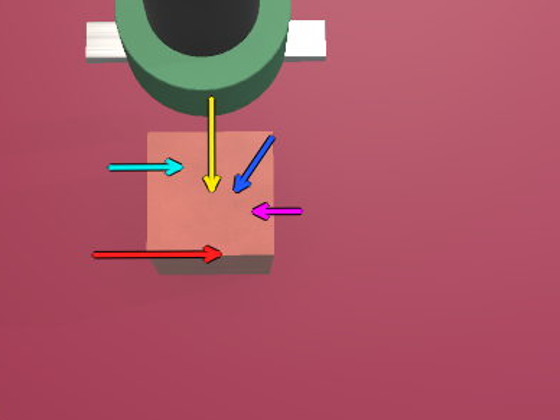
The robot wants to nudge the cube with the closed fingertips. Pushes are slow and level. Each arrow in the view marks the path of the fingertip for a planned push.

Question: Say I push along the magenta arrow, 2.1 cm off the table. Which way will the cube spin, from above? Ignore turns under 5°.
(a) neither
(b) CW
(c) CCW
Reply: a

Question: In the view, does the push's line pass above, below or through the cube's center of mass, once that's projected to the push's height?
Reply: Through it

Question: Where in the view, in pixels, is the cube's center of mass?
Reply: (212, 207)

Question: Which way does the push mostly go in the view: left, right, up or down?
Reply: left

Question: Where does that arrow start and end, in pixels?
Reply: From (299, 211) to (254, 211)
